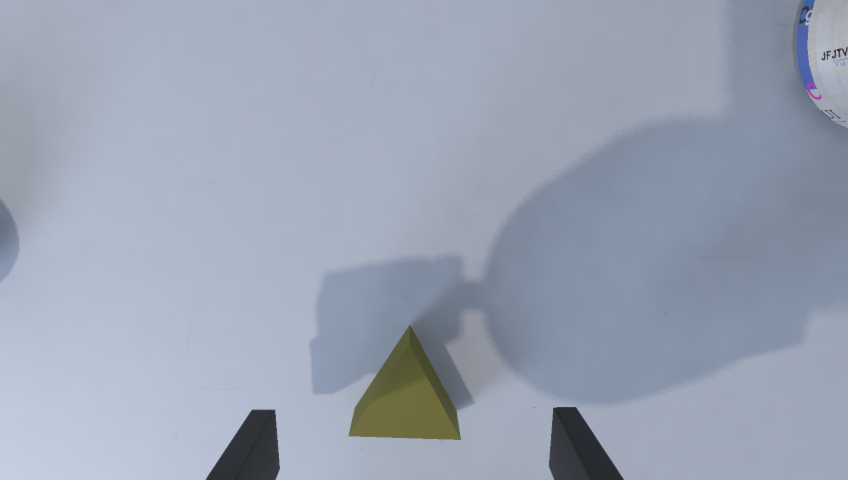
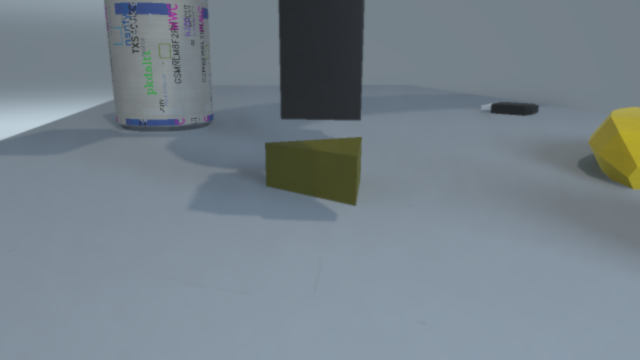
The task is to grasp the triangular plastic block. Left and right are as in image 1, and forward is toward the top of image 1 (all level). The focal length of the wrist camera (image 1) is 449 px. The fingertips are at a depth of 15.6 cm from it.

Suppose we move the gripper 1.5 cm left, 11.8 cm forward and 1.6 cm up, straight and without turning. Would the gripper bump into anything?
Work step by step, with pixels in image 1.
Path of the gripper's tip: [415, 438] to [353, 72]
Height above the table: 3.6 cm to 5.2 cm
Nothing is in the way.
Answer: No.
